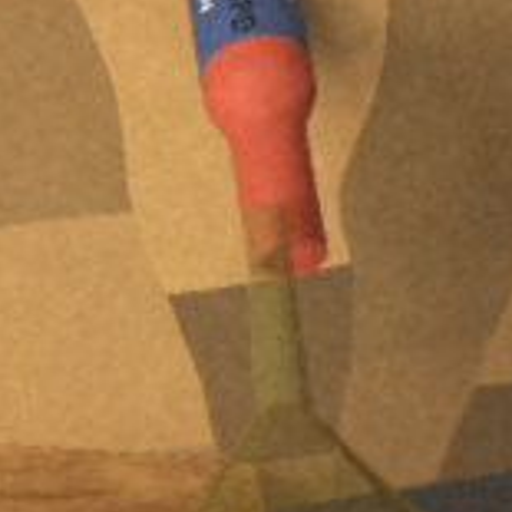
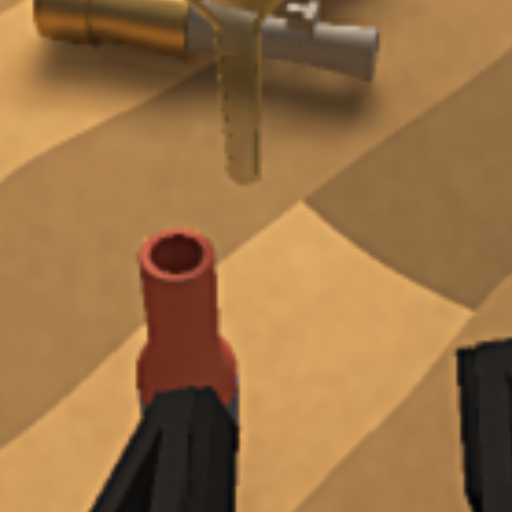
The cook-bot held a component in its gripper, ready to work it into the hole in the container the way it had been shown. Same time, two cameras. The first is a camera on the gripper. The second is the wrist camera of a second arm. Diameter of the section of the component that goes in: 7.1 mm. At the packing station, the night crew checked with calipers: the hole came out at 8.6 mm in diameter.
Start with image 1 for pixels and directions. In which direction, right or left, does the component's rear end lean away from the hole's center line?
Left
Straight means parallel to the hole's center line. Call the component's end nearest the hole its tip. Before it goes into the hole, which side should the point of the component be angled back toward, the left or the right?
It should be angled back toward the left.
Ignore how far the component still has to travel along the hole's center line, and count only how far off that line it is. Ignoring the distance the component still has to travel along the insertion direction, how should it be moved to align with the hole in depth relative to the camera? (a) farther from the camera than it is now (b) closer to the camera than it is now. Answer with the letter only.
a
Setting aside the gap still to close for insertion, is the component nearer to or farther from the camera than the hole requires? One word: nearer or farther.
nearer
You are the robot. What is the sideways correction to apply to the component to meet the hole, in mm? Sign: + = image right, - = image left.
+2.2 mm
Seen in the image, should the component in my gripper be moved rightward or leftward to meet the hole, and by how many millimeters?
Rightward, 2.2 mm
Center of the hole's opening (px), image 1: (289, 260)
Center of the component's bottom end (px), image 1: (265, 214)
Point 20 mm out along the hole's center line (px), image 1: (311, 386)
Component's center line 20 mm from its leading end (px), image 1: (278, 356)
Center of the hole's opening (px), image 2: (176, 253)
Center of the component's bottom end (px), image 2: (245, 173)
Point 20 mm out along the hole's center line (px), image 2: (168, 155)
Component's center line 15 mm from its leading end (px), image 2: (240, 95)
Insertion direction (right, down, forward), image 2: [-0.04, 0.62, 0.78]
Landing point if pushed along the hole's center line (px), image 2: (245, 185)
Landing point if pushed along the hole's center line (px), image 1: (262, 195)
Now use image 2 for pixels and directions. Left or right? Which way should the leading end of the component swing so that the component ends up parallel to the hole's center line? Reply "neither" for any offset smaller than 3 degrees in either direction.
neither
